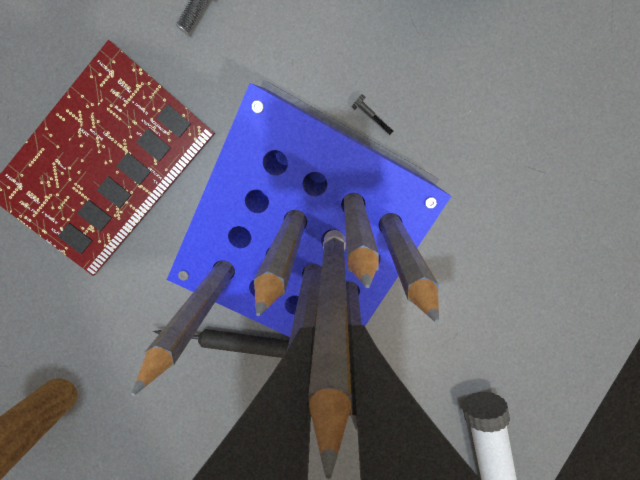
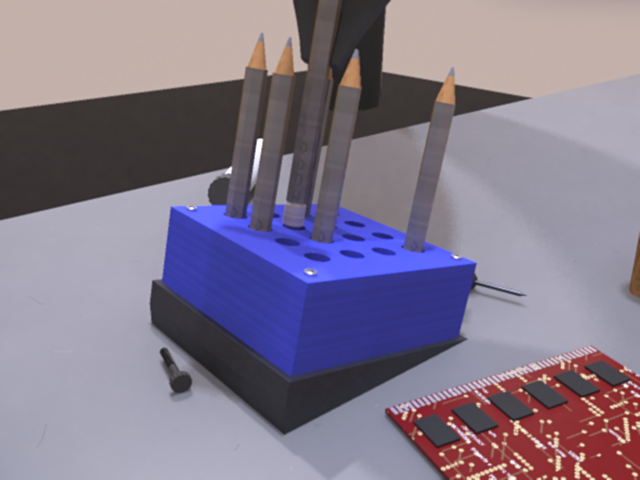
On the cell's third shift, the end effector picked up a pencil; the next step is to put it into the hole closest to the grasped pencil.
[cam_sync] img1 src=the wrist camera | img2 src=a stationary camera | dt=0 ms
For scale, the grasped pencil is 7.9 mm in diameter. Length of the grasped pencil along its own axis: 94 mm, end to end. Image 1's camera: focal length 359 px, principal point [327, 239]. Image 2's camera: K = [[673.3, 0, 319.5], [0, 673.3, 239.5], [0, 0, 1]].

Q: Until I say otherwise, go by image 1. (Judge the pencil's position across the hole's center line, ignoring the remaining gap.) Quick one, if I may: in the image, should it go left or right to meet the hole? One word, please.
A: left

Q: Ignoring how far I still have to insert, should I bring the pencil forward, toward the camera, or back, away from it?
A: I should bring it back.

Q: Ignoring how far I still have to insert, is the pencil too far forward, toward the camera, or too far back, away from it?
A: It's too far forward.

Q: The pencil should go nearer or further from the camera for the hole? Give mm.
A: Further, 0.6 mm.
